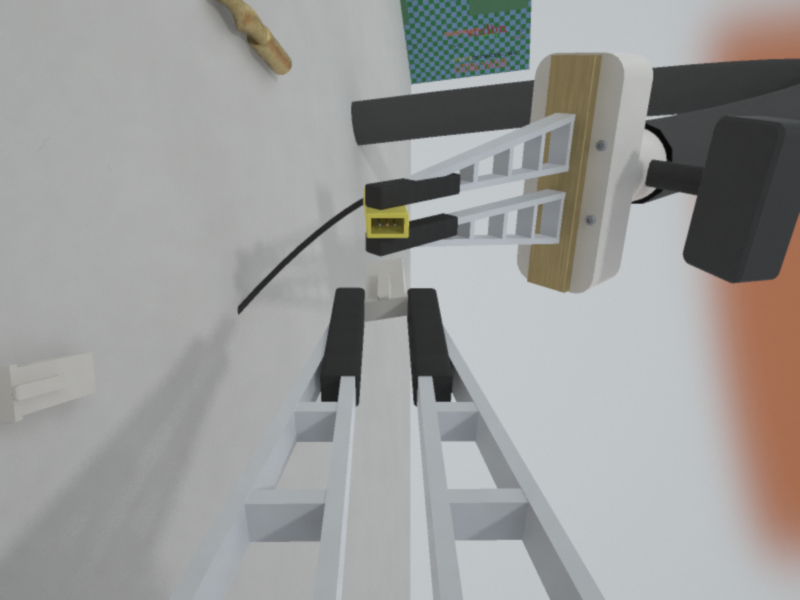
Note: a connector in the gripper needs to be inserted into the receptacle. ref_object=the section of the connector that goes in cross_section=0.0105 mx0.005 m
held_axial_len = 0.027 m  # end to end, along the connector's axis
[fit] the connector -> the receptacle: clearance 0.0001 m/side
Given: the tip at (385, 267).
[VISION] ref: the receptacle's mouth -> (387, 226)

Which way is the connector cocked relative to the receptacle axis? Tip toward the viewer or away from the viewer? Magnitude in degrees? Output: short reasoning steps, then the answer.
If it were straight, the connector would be seen about 19° from end-on
It's seen about 23° from end-on
Its rear end leans 23 - 19 = 4° away from the viewer, so its tip points toward the viewer
So: 4° toward

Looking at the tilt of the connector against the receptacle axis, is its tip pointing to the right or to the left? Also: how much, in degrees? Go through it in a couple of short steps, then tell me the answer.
Tip at (385, 267)
20 mm back along its center line: (386, 297)
If it were straight, that would be at (390, 292)
The difference has a component of 5.0 px to the left
At about 3.74 px/mm, that's 5.0 / 3.74 = 1.3 mm
Its rear end leans asin(1.3 / 20) = 4° that way, so its tip points to the right
So: 4° right

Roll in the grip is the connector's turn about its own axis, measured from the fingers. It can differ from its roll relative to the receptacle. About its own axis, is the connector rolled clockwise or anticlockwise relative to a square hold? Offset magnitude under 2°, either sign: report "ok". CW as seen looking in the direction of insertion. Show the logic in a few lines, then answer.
Across its tip, its midline runs from (368, 270) to (403, 265)
Square in the fingers, that would run from (368, 267) to (403, 267)
So it's rolled about 10° anticlockwise
So: anticlockwise

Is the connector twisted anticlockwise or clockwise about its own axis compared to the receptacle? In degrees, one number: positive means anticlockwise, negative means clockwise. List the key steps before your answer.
Across its tip, its midline runs from (368, 270) to (403, 265)
Matched to the receptacle, that would run from (368, 267) to (403, 267)
So it's rolled about 10° anticlockwise
So: 10

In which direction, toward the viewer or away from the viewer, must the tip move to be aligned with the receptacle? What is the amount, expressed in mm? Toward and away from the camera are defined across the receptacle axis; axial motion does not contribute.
7.5 mm toward

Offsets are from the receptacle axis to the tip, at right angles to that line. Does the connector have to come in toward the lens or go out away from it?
in

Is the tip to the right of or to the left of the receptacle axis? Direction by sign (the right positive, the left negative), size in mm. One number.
-3.1
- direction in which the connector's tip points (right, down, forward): [-0.03, -0.44, 0.90]
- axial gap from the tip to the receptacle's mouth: 18.2 mm
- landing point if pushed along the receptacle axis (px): (382, 249)
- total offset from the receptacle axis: 8.2 mm
